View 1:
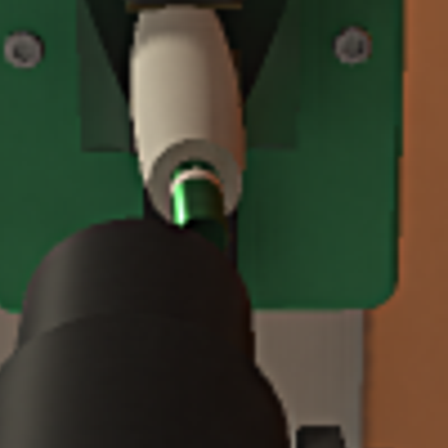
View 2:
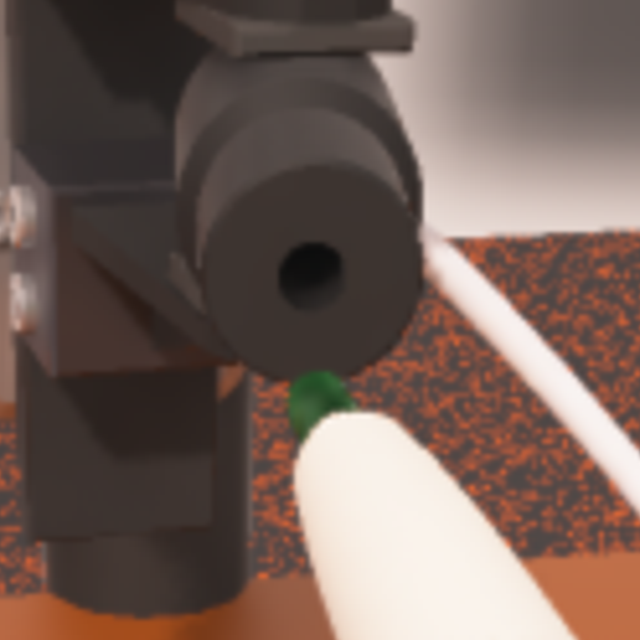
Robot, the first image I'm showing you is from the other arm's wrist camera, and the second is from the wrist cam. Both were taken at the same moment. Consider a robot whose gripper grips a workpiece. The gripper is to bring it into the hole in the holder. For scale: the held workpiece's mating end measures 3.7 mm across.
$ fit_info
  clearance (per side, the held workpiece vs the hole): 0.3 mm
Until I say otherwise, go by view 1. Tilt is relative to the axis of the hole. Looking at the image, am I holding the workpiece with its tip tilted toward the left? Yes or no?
No
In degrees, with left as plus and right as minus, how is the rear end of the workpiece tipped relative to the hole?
+2°
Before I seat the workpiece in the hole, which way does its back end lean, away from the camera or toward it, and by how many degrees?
Away from the camera, by 6 degrees.
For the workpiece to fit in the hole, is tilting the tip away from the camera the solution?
Yes
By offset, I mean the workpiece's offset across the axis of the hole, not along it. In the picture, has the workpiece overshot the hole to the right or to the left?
It has overshot to the right.
